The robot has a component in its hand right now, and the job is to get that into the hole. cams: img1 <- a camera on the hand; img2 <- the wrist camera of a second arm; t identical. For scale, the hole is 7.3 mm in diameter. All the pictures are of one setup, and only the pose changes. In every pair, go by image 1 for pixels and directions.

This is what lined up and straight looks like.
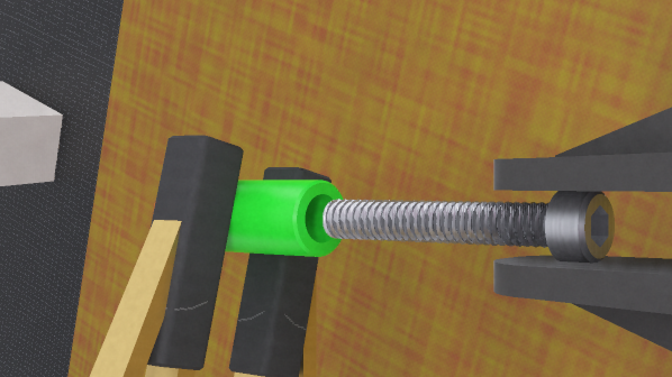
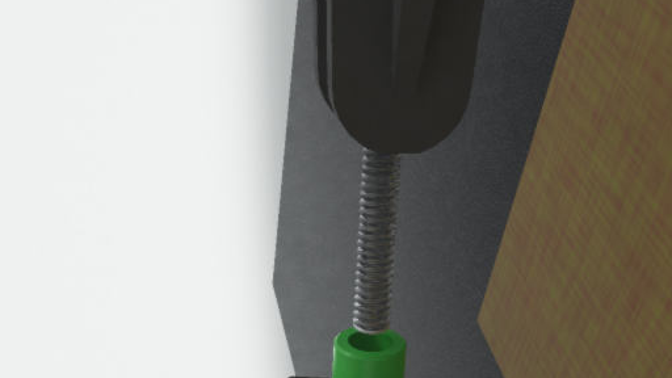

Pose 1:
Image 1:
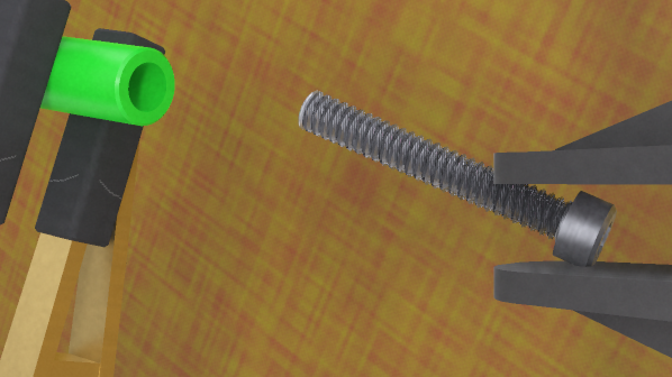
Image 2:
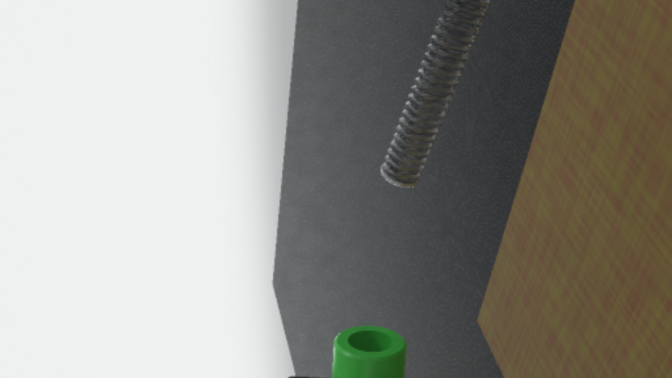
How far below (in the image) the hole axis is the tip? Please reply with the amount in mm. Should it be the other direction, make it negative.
0
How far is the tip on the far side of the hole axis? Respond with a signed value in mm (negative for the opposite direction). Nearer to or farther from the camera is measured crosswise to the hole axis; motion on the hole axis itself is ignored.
+3

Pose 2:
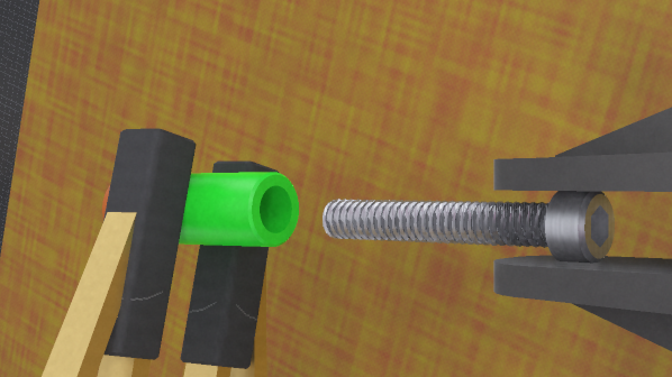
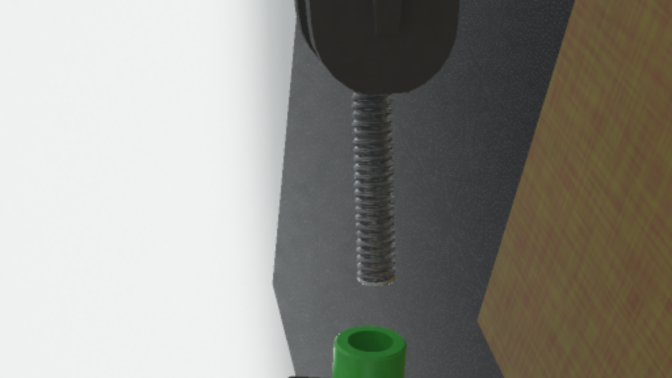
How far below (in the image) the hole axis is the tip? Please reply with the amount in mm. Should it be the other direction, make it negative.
+1
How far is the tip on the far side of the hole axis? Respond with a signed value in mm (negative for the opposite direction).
0

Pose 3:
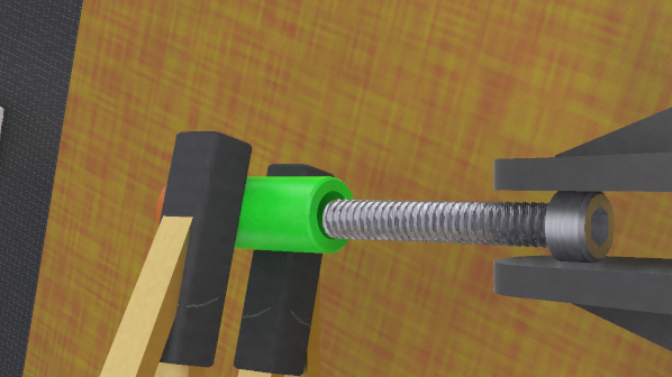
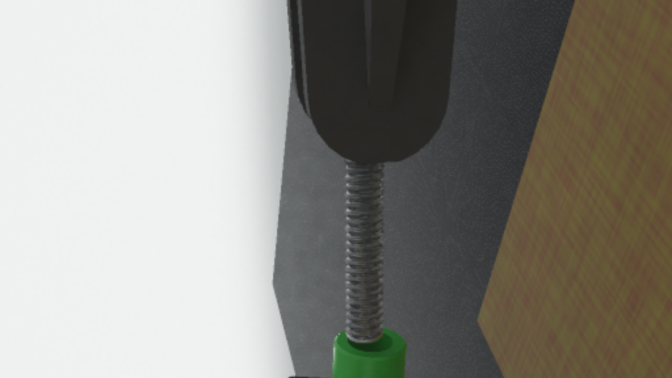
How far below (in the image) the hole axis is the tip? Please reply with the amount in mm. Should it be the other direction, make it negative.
+1
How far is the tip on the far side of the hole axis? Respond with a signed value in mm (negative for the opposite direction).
-1

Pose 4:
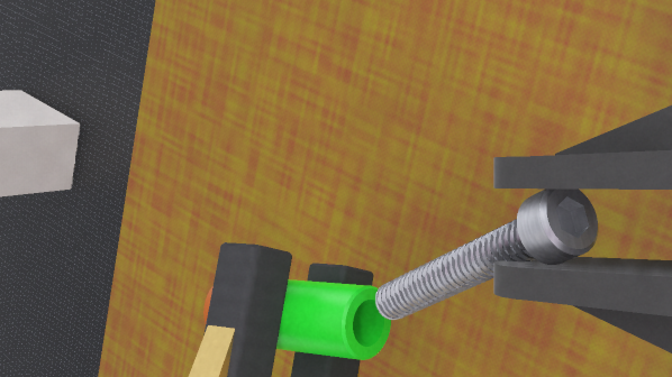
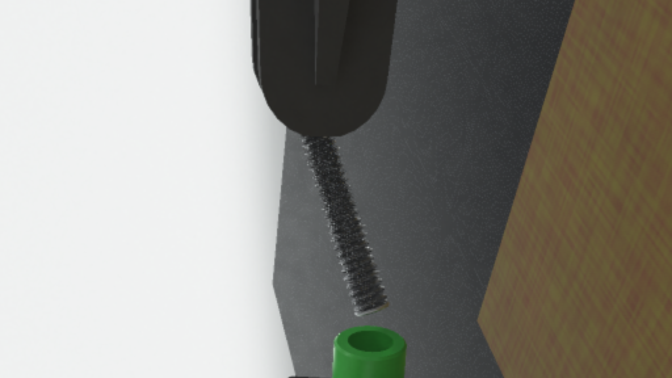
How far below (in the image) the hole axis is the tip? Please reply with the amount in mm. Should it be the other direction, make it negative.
-3
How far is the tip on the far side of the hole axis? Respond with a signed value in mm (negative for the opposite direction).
0

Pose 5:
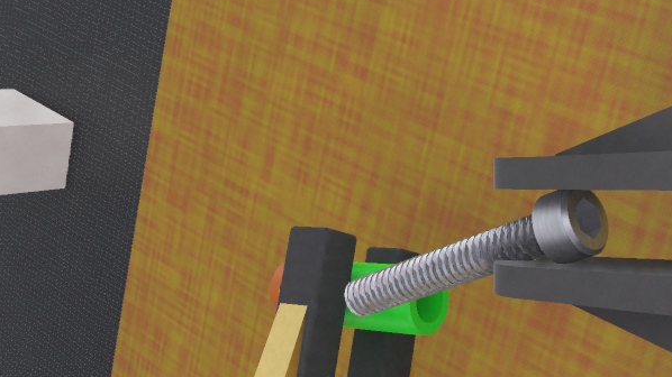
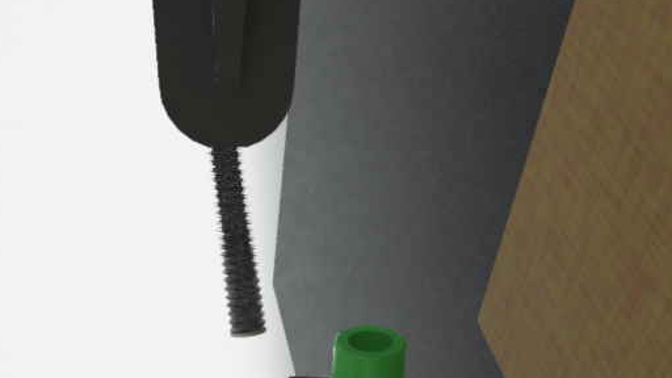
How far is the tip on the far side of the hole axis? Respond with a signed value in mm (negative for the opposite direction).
-19
